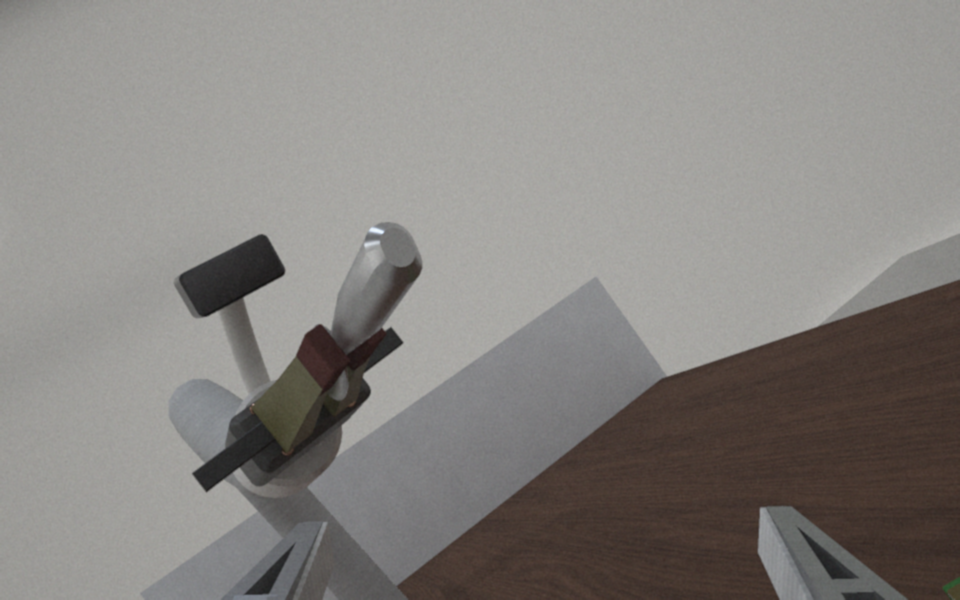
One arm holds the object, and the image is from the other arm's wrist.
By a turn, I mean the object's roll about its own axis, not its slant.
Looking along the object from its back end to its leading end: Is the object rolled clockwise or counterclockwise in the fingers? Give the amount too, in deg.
15° counterclockwise
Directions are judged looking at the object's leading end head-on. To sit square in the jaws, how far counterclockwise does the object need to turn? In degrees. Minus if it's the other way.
15
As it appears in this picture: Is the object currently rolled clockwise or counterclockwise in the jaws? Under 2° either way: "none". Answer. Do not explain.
Clockwise
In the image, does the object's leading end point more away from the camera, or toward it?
Toward
